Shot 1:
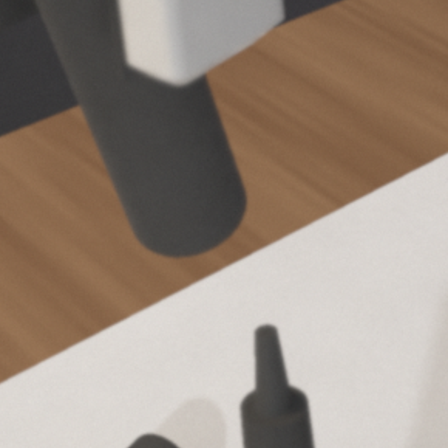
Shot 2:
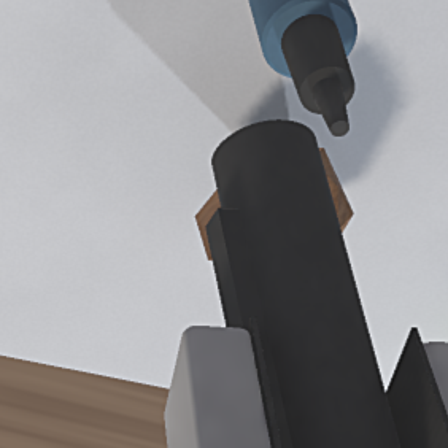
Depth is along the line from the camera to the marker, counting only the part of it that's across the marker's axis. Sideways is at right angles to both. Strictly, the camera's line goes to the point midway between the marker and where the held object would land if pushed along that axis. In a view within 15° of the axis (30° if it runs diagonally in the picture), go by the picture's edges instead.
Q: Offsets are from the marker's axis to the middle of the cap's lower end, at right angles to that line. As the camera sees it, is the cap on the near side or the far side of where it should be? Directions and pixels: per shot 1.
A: the far side
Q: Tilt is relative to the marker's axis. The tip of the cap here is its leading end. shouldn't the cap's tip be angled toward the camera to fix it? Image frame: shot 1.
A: yes
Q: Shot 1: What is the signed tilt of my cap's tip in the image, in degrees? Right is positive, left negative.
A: 8°
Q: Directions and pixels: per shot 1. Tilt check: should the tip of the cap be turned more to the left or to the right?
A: left
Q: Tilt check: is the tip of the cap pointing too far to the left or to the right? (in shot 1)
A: right
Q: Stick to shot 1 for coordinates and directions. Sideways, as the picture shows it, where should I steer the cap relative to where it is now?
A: Further right
